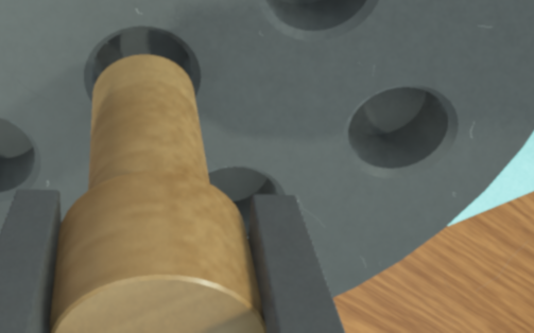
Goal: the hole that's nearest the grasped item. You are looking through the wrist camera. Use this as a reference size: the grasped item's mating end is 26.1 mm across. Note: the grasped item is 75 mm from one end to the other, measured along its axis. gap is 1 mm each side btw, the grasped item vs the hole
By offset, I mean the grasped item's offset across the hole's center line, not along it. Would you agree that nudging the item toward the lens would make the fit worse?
Yes

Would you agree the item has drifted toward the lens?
Yes

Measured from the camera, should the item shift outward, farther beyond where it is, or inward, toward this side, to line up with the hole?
Outward

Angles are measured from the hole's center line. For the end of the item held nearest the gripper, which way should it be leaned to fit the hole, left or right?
left

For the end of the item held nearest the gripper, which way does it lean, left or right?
right

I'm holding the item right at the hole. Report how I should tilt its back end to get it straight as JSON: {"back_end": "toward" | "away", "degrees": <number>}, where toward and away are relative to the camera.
{"back_end": "toward", "degrees": 3}
